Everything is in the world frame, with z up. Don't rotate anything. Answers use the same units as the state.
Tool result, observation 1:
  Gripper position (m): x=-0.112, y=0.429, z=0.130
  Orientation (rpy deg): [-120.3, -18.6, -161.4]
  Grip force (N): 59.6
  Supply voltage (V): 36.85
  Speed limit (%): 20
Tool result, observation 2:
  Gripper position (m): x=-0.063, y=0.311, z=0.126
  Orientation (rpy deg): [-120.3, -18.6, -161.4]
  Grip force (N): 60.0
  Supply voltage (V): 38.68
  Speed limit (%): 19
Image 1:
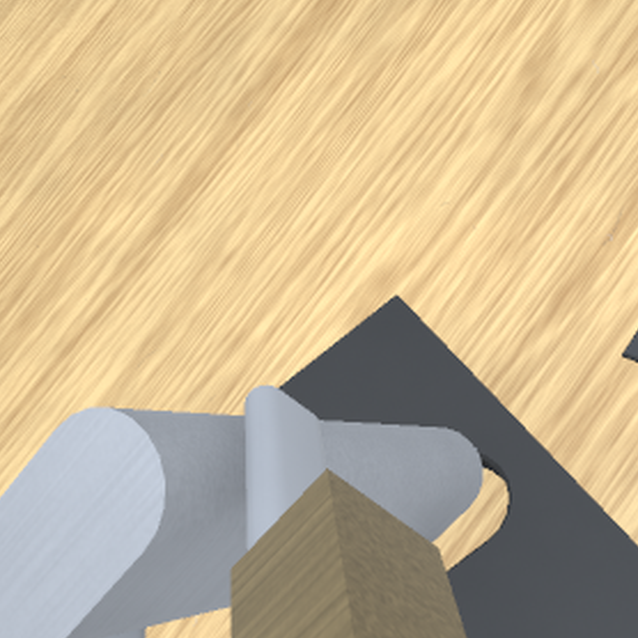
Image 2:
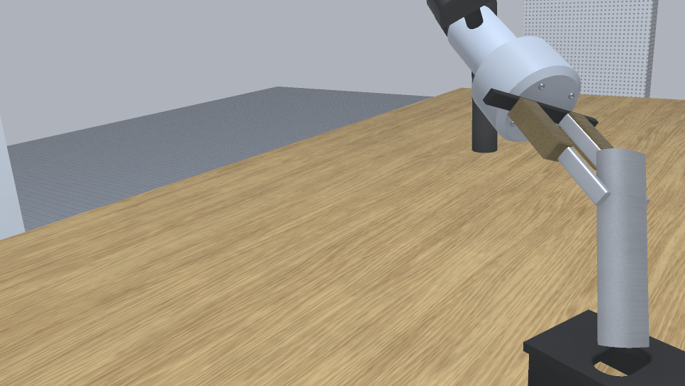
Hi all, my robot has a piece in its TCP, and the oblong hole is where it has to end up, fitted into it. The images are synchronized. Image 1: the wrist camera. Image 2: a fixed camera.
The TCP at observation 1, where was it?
x=-0.112, y=0.429, z=0.130
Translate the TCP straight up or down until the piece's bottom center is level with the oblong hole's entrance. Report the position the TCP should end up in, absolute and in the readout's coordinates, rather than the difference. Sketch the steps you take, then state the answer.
Now at x=-0.063, y=0.311, z=0.126
Move by x=0.000, y=0.000, z=-0.011
x: -0.063 + 0.000 = -0.063
y: 0.311 + 0.000 = 0.311
z: 0.126 - 0.011 = 0.115
Answer: x=-0.063, y=0.311, z=0.115
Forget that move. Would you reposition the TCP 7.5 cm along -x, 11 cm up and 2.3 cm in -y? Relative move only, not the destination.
x=-0.075, y=-0.023, z=0.110
